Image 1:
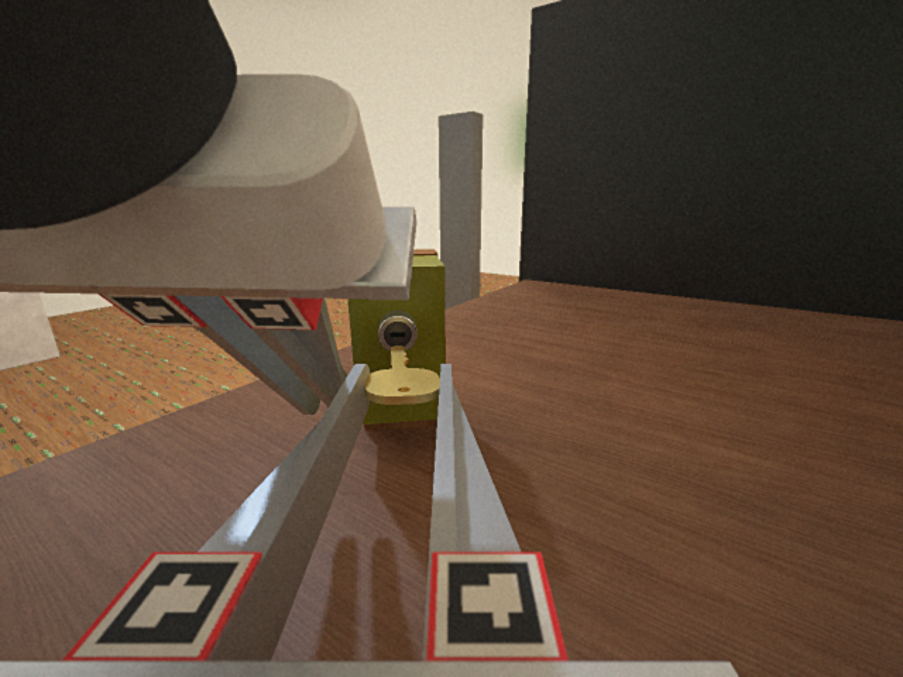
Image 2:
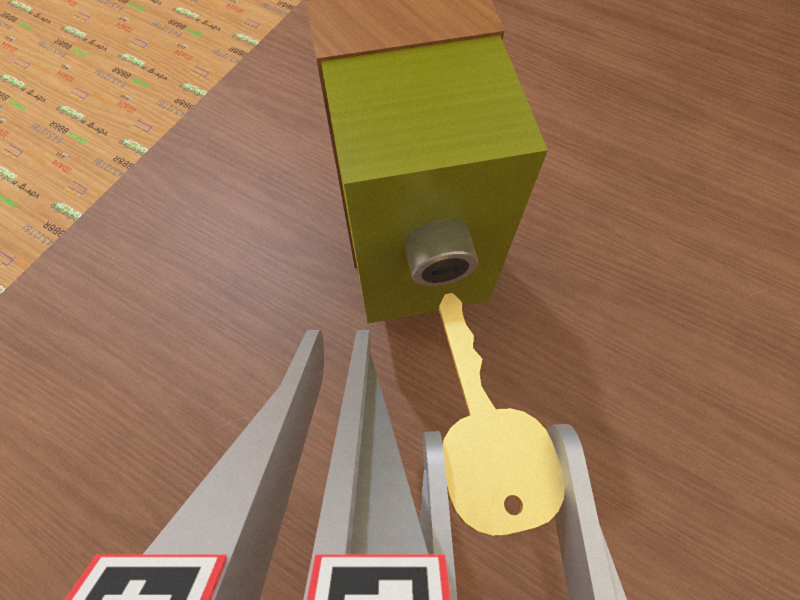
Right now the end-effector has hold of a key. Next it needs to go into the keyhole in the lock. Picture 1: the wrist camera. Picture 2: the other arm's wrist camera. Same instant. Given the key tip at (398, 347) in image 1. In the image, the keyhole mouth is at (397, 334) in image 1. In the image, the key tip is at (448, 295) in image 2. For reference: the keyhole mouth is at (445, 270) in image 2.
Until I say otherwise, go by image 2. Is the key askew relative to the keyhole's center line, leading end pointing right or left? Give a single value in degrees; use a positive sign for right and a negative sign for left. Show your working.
Leading end at (448, 295)
50 mm back along its center line: (509, 496)
If it were straight, that would be at (502, 498)
The difference has a component of 7.2 px right
At about 4.67 px/mm, that's 7.2 / 4.67 = 1.5 mm
Its rear end leans asin(1.5 / 50) = 2° that way, so its leading end points left
So: -2

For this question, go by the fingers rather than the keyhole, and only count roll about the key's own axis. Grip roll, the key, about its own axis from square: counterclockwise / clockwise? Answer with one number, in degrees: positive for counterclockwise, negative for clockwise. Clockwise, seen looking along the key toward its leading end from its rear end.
-1

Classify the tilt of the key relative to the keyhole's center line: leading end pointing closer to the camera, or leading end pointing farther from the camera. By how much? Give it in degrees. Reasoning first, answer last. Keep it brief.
If it were straight, the key would be seen about 67° from end-on
It's seen about 64° from end-on
Its rear end leans 67 - 64 = 3° closer to the camera, so its leading end points farther from the camera
So: 3 degrees farther

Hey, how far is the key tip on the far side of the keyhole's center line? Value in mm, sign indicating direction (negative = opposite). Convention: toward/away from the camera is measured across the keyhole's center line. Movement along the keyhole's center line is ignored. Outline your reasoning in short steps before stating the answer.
Image 2: leading end at (448, 295), keyhole at (445, 270)
Image 1: leading end at (398, 347), keyhole at (397, 334)
Let g be the gap along the axis, d the offset away from image 2's camera, and s the offset to the right in image 2
s ≈ -0.8 mm
In image 2 it looks 6.3 mm out along the axis: 0.9 g + 0.44 d = 6.3
In image 1 it looks 5.5 mm out along the axis: 0.31 g + 0.93 d - 0.18 s = 5.5
Solving: g = 5.0 mm, d = 4.1 mm
So: 4.1
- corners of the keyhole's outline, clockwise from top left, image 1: (389, 332), (405, 331), (405, 336), (389, 337)
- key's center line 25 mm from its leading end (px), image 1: (400, 366)
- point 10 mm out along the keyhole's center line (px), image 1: (398, 342)
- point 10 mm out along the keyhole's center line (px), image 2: (454, 305)
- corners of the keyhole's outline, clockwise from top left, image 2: (431, 271), (459, 266), (458, 270), (431, 275)
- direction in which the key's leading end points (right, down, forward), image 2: [-0.21, -0.86, 0.46]
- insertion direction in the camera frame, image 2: [-0.19, -0.89, 0.41]
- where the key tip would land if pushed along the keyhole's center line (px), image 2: (443, 278)
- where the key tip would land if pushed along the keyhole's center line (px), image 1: (398, 343)
